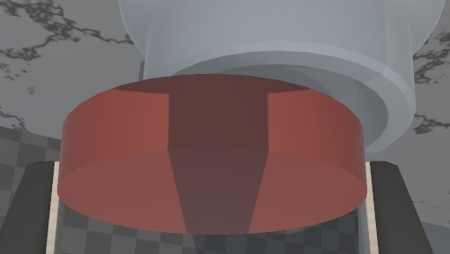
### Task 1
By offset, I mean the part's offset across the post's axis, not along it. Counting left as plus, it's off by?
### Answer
11.5 mm
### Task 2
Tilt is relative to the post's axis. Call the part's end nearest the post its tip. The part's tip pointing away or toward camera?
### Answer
toward
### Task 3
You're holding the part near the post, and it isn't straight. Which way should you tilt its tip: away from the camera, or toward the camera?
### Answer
away
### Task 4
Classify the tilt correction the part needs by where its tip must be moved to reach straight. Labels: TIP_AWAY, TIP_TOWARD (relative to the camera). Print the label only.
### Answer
TIP_AWAY
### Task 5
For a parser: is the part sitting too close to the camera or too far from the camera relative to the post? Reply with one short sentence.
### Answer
It is too far from the camera.
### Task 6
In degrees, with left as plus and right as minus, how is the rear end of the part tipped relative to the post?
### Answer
-2.9°
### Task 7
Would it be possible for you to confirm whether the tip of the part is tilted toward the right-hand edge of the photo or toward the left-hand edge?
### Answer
It is tilted toward the left-hand edge.
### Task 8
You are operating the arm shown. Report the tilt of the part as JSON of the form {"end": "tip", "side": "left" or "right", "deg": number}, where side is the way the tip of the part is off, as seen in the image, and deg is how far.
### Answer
{"end": "tip", "side": "left", "deg": 2.9}
